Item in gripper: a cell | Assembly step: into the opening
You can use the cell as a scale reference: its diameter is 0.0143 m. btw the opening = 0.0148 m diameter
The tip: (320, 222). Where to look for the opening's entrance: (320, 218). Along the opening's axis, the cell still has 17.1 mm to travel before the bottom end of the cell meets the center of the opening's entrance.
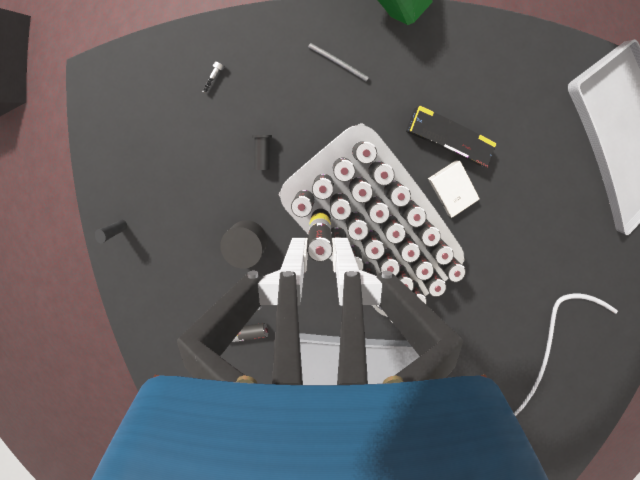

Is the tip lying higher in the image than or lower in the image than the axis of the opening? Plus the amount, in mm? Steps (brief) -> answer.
Tip at (320, 222), opening at (320, 218)
Gap along the axis ≈ 17.1 mm
Pushed straight in, it lands at (320, 217)
Its miss has a component of 1.1 px up in the image
Scale that way ≈ 1.3 px/mm
Offset = 1.1 / 1.3 = 0.8 mm
=> 0.8 mm higher

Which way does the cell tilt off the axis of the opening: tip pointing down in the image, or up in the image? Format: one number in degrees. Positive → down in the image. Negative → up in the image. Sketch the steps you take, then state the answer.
Tip at (320, 222)
50 mm back along its center line: (320, 250)
If it were straight, that would be at (316, 246)
The difference has a component of 4.1 px down in the image
At about 1.73 px/mm, that's 4.1 / 1.73 = 2.4 mm
Its back end leans asin(2.4 / 50) = 3° that way, so its tip points up in the image
=> -3

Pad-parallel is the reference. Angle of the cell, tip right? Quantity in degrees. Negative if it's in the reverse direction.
0

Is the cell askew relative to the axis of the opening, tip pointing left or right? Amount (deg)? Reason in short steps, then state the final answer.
Tip at (320, 222)
50 mm back along its center line: (320, 250)
If it were straight, that would be at (316, 246)
The difference has a component of 3.0 px right
At about 1.83 px/mm, that's 3.0 / 1.83 = 1.6 mm
Its back end leans asin(1.6 / 50) = 2° that way, so its tip points left
=> 2° left
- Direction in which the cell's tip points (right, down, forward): [0.00, -0.35, 0.94]
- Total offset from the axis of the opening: 0.8 mm
